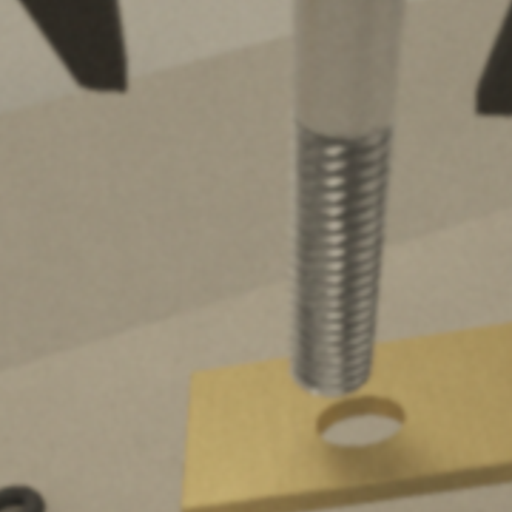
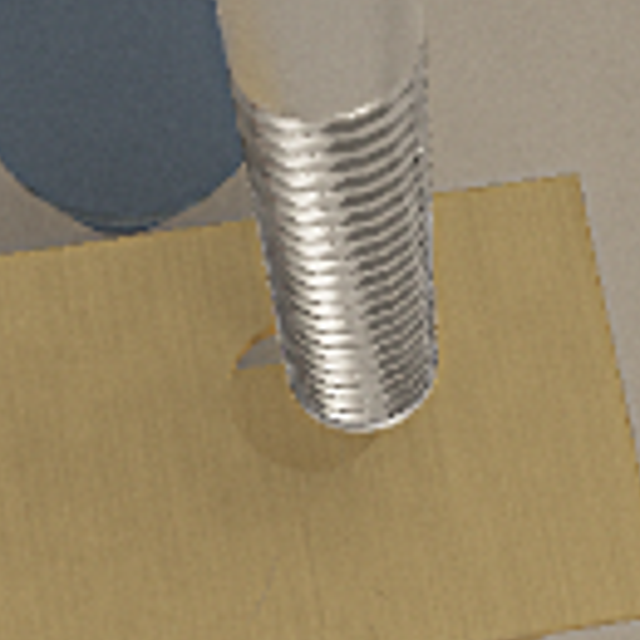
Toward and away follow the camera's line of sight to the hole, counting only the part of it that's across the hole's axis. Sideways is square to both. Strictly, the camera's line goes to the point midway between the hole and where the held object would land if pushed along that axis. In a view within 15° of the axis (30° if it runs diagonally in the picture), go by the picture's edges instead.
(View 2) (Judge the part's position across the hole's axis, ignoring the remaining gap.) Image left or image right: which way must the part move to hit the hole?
Image left
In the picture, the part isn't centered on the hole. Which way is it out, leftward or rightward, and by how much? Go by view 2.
Rightward, 4.1 mm
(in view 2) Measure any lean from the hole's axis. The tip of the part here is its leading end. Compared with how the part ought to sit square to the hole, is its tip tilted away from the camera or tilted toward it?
Toward it
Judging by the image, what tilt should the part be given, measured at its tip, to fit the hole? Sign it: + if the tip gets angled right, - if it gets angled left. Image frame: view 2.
-15°
